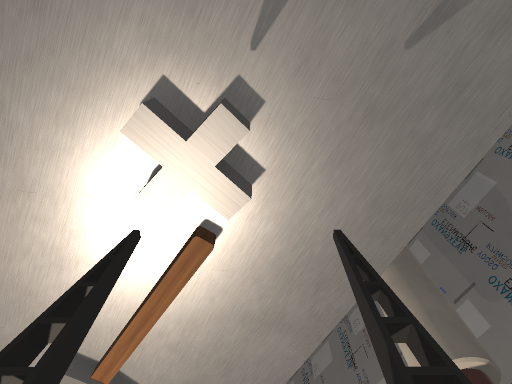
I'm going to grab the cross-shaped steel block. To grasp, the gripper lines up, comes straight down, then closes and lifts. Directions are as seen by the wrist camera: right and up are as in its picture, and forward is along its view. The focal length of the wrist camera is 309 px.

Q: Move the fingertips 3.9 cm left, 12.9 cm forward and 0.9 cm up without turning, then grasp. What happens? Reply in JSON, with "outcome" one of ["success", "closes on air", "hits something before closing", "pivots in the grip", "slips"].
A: {"outcome": "slips"}

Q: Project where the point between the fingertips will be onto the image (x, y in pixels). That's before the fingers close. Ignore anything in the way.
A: [202, 204]

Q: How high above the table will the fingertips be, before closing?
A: 0.5 cm
